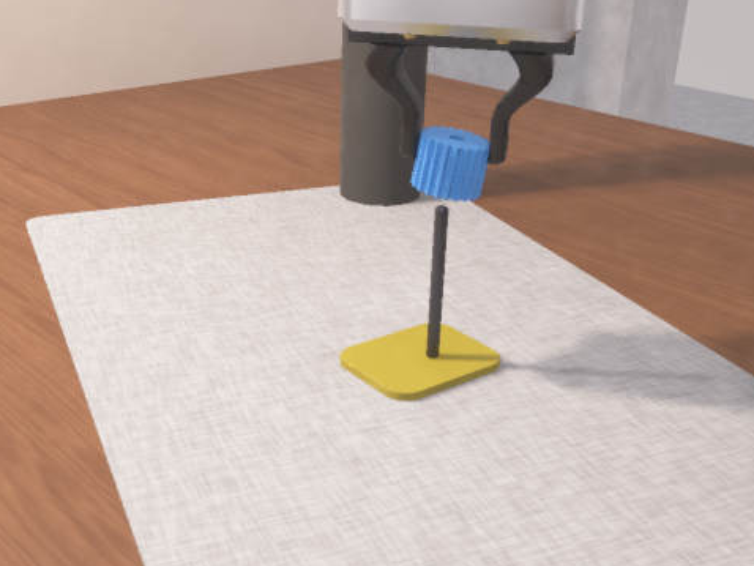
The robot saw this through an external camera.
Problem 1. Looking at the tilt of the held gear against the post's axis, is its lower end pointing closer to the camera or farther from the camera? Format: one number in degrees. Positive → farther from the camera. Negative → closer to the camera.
1

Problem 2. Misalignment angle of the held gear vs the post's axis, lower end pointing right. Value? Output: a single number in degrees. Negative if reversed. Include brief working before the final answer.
Lower end at (445, 188)
20 mm back along its center line: (456, 141)
If it were straight, that would be at (448, 140)
The difference has a component of 7.6 px right
At about 2.5 px/mm, that's 7.6 / 2.5 = 3.0 mm
Its rear end leans asin(3.0 / 20) = 9° that way, so its lower end points left
=> -9

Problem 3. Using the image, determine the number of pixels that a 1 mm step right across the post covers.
2.4

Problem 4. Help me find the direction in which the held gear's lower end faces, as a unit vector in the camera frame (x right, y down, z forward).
[-0.17, 0.86, 0.47]

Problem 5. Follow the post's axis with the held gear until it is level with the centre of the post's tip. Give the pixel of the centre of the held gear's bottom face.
(444, 209)

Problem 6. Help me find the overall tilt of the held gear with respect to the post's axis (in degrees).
9°
